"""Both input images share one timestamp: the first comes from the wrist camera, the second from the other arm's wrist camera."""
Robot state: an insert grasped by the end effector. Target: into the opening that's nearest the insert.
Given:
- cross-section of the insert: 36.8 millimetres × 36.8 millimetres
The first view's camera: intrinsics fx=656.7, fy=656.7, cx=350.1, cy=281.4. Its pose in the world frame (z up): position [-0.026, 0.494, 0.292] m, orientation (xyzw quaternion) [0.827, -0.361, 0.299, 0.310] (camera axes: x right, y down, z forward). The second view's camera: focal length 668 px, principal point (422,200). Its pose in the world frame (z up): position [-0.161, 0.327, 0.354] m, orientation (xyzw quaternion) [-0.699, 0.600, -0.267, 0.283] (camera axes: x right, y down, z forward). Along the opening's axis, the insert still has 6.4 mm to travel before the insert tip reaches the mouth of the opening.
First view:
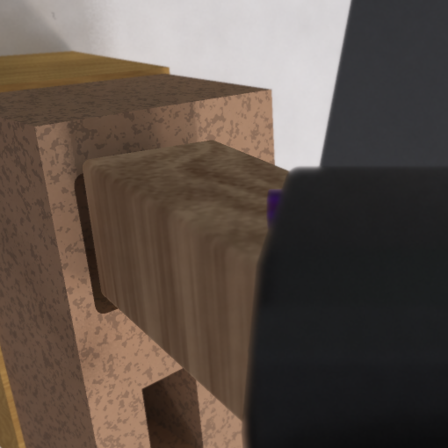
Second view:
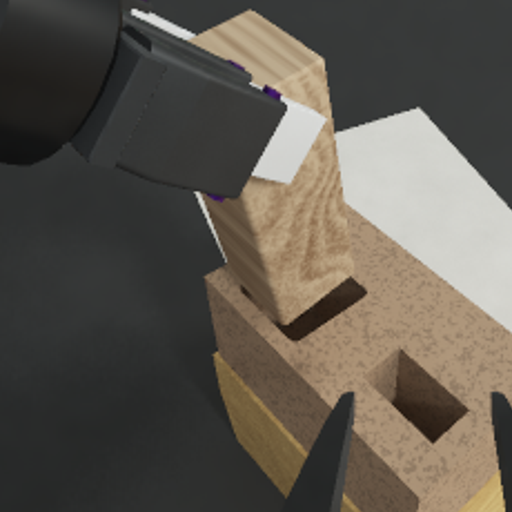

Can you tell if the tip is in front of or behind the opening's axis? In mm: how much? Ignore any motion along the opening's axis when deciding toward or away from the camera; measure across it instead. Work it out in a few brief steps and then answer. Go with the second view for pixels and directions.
The second view: tip at (293,272), opening at (303,289)
The first view: tip at (159,216), opening at (150,229)
Let g be the gap along the axis, d the offset away from the second view's camera, and s the offset to the right in the second view
s ≈ -3.8 mm
In the second view it looks 7.2 mm out along the axis: 0.66 g + 0.75 d + 0.01 s = 7.2
In the first view it looks -4.2 mm across the axis (down is positive): -1.0 d + 0.03 s = -4.2
Solving: g = 6.3 mm, d = 4.1 mm
Final answer: Behind, 4.1 mm
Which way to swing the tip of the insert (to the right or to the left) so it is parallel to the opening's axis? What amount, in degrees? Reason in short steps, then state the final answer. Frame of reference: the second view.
Tip at (293,272)
50 mm back along its center line: (271,192)
If it were straight, that would be at (287,178)
The difference has a component of 16.3 px to the left
At about 2.86 px/mm, that's 16.3 / 2.86 = 5.7 mm
Its rear end leans asin(5.7 / 50) = 7° that way, so its tip points to the right
Final answer: Left, 7°
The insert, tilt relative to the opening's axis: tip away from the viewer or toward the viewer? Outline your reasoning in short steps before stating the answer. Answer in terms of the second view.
Tip at (293,272)
50 mm back along its center line: (271,192)
If it were straight, that would be at (287,178)
The difference has a component of 11.0 px toward the viewer
At about 1.8 px/mm, that's 11.0 / 1.8 = 6.1 mm
Its rear end leans asin(6.1 / 50) = 7° that way, so its tip points away from the viewer
Final answer: Away
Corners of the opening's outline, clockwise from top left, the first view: (72,175), (200,147), (211,272), (96,317)
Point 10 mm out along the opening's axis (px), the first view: (172,238)
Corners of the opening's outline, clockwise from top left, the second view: (235,286), (311,242), (370,293), (294,344)
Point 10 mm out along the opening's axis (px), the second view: (302,273)
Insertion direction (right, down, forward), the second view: [-0.09, 0.75, 0.66]
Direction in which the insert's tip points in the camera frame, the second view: [0.00, 0.65, 0.76]
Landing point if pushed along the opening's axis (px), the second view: (293,282)
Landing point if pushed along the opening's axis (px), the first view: (145,211)
